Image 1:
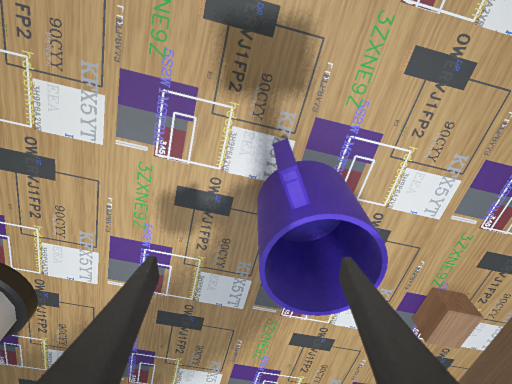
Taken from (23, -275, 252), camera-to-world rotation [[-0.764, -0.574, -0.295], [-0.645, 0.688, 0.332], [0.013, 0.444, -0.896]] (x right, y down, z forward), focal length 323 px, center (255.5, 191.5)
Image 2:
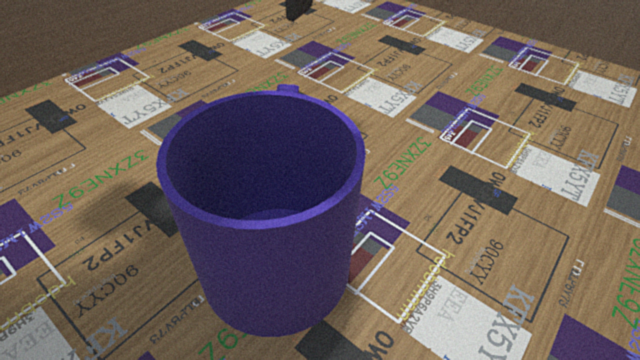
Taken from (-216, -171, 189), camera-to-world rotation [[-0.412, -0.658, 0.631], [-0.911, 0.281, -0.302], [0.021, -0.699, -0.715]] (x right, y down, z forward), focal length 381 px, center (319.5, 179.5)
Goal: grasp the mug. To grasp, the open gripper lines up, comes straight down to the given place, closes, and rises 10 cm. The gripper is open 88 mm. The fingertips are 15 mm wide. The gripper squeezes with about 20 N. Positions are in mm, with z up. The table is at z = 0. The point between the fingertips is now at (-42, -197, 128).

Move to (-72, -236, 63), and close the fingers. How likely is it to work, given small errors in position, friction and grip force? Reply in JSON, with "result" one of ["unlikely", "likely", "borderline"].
{"result": "likely"}
